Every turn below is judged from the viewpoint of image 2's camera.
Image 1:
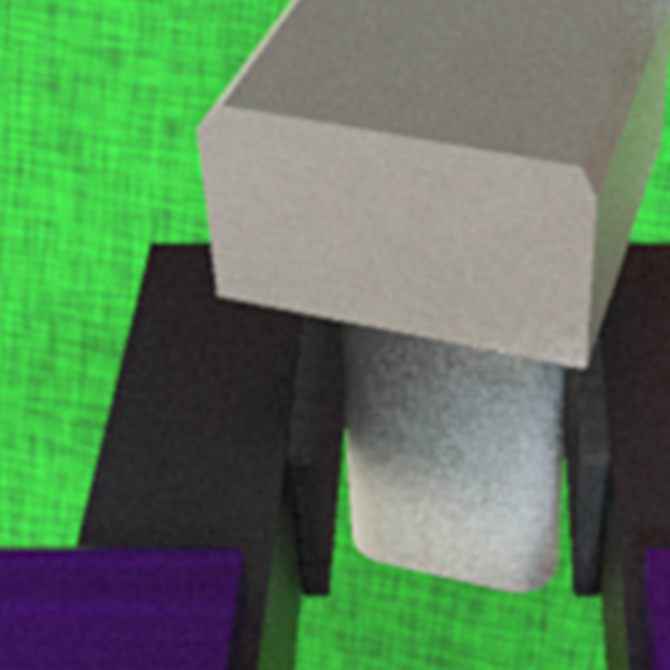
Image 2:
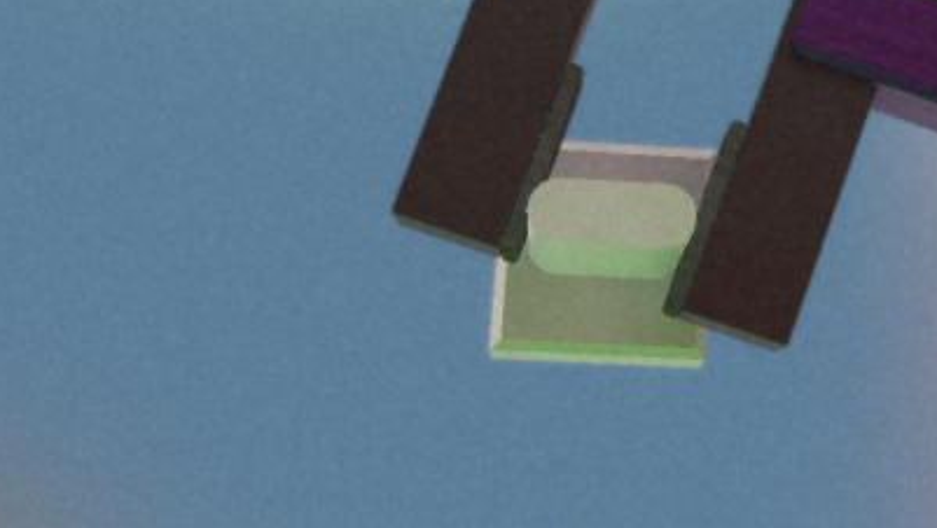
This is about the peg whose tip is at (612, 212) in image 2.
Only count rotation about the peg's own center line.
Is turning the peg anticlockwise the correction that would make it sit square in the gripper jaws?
No
